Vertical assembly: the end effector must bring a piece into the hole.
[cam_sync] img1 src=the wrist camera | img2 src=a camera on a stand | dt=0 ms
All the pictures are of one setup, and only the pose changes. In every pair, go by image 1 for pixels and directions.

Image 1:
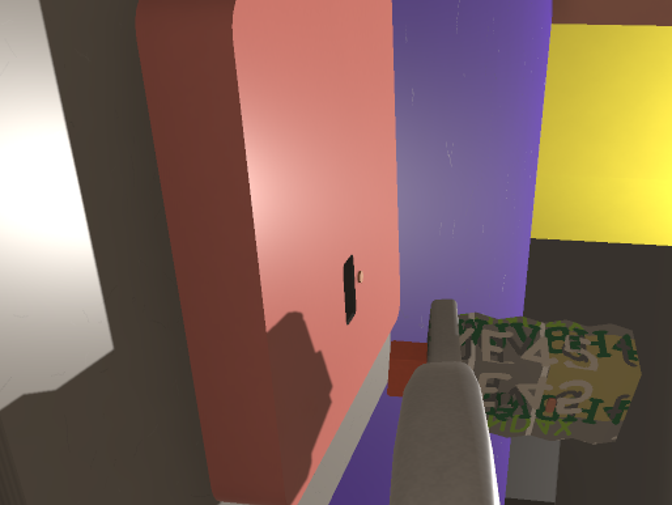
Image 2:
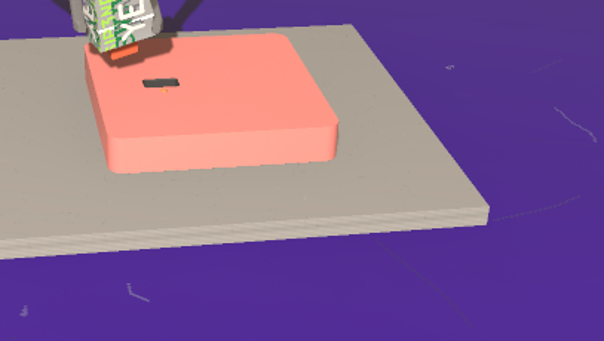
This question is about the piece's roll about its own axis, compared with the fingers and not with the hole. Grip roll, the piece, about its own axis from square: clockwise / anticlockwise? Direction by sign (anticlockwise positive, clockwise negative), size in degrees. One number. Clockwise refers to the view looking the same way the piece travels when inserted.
+19

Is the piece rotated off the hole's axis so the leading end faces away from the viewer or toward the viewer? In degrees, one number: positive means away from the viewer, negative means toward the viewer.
-12

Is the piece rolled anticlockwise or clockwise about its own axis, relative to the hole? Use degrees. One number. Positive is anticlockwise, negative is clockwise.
+18

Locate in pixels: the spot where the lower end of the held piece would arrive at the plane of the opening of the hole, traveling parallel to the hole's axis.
(343, 364)

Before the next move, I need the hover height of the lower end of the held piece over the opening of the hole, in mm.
7.4 mm

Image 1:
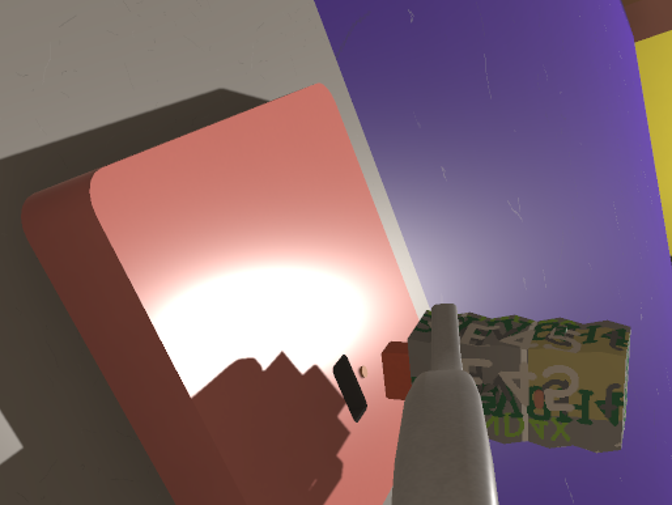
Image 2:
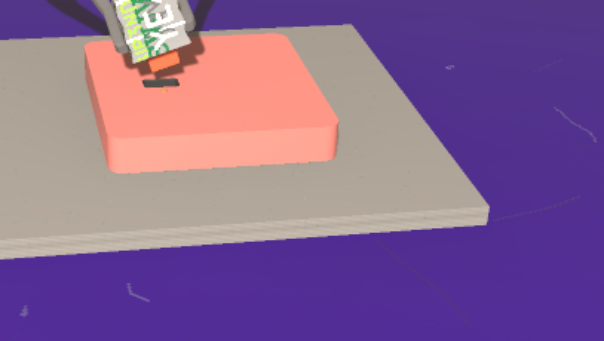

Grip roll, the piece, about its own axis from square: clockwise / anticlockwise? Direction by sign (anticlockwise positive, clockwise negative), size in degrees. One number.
+2

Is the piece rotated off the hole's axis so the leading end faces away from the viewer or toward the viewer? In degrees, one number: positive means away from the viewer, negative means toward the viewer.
-6

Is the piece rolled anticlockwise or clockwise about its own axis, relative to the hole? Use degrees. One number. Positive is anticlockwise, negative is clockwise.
+2

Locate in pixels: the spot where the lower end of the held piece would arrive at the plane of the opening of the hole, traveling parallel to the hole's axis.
(353, 377)

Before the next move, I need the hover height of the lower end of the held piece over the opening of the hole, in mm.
6.4 mm

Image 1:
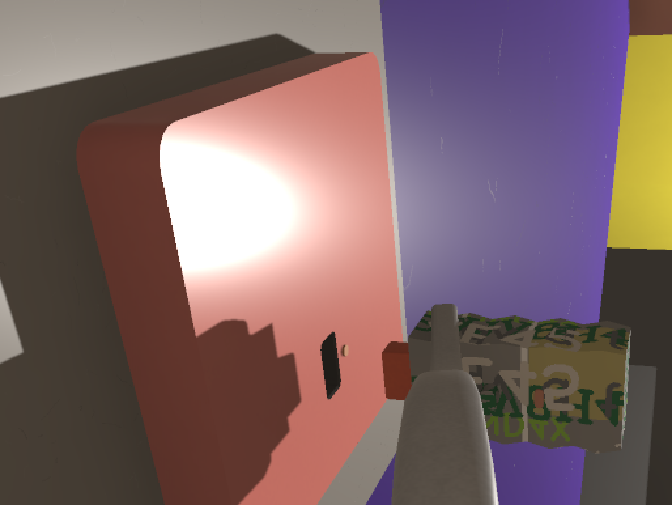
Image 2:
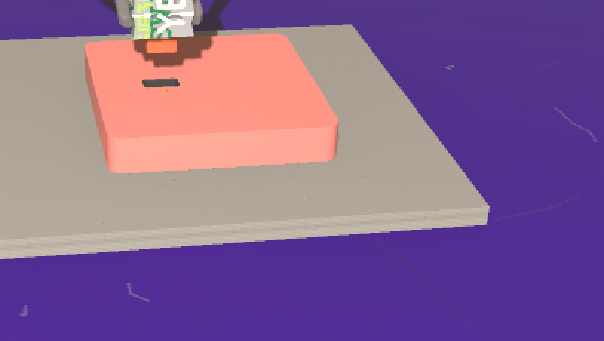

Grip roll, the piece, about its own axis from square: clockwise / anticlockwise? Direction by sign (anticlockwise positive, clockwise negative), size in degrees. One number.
0

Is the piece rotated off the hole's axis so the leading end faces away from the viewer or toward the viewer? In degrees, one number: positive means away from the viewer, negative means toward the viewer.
0

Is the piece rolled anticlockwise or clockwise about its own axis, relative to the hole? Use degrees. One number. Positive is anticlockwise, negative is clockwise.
0

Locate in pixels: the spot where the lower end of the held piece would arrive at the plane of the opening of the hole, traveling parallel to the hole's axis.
(331, 365)

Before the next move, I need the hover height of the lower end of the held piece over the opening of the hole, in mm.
9.9 mm

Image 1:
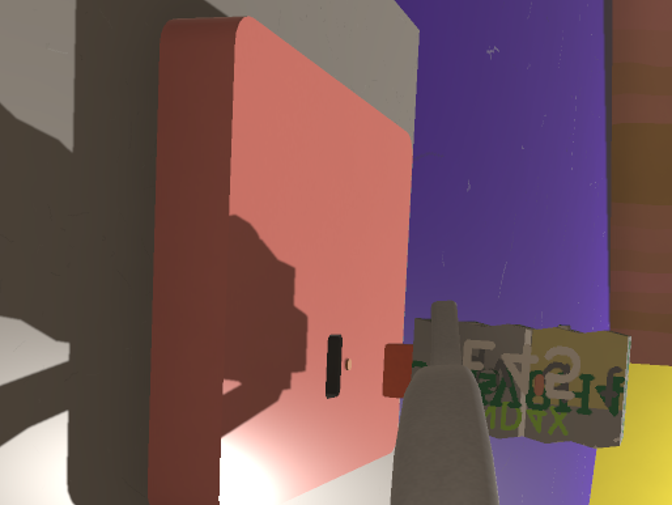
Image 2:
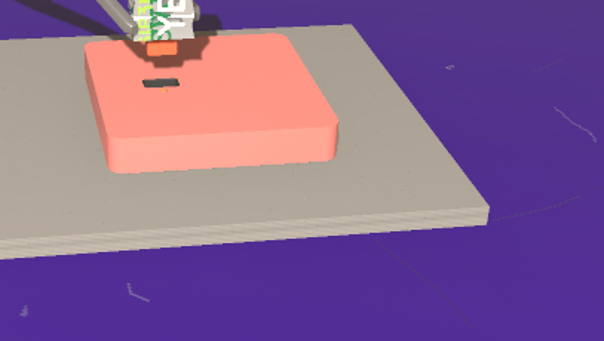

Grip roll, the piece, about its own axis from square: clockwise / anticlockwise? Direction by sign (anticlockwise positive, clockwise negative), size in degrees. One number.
-24

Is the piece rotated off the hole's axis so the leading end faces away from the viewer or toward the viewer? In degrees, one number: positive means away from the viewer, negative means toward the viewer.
0

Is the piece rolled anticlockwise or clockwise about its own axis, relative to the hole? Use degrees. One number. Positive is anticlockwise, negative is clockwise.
0

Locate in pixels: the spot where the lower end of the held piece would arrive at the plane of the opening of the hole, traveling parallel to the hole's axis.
(334, 365)

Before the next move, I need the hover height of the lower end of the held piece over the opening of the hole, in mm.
9.3 mm

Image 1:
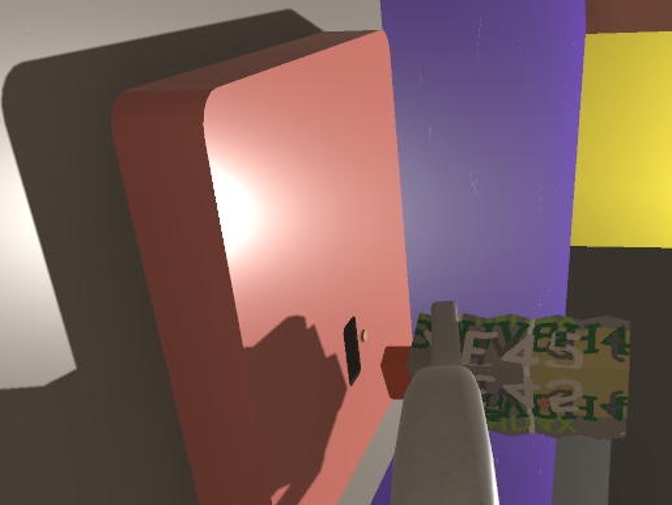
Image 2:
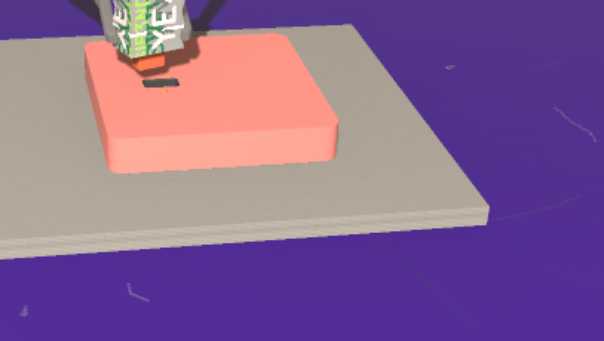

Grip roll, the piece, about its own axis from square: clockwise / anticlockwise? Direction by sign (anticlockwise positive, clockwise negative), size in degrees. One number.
+22

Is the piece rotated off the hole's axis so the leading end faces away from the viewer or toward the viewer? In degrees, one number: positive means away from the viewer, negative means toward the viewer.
0

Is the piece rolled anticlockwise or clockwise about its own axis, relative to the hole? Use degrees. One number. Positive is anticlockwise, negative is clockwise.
+22

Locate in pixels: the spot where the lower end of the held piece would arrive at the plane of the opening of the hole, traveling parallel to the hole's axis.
(355, 371)

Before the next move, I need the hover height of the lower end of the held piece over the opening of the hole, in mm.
5.5 mm

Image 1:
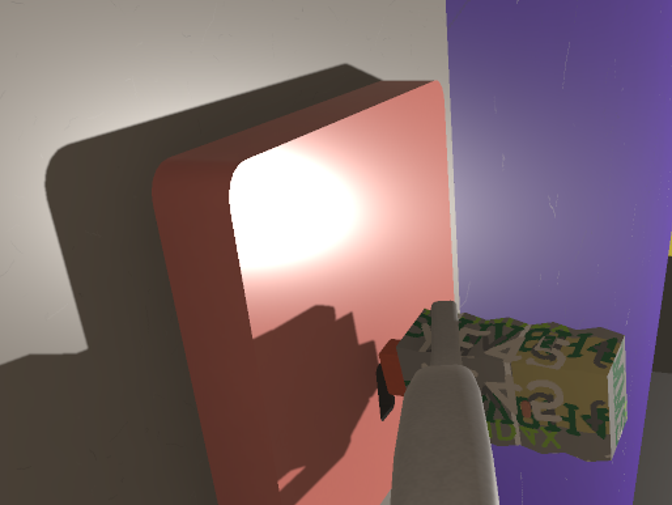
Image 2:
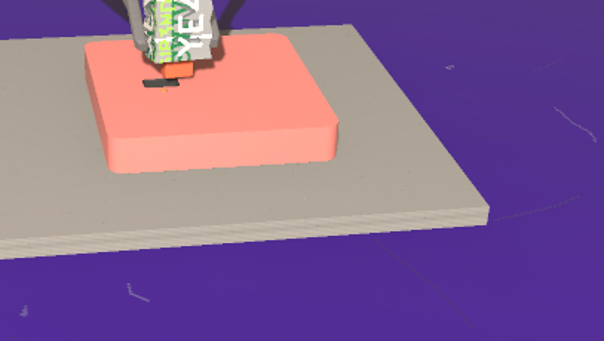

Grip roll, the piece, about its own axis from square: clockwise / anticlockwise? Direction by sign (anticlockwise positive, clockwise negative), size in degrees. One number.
+12

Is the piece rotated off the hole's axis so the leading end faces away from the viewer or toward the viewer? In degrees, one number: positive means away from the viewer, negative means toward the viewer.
+5

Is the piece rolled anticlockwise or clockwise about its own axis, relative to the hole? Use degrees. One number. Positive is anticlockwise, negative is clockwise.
+12

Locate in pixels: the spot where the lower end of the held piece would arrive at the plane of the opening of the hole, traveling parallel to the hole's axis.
(380, 365)

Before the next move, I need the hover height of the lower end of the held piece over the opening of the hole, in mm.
1.6 mm
